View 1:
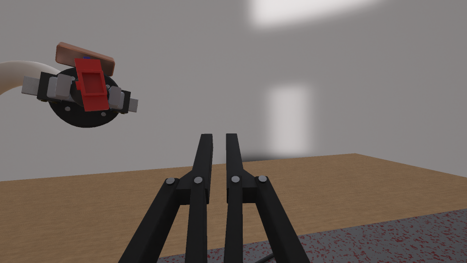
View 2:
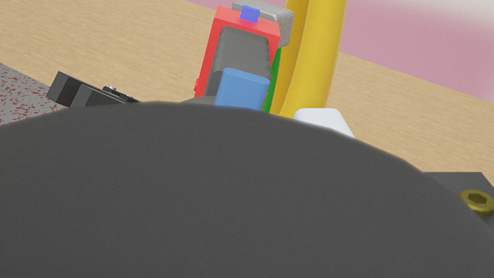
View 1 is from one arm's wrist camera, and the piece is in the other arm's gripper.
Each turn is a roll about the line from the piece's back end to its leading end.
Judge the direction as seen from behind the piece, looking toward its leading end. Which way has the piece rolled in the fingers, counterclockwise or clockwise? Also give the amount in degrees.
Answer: Clockwise, 16.2°
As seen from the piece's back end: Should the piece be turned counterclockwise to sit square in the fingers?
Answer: Yes
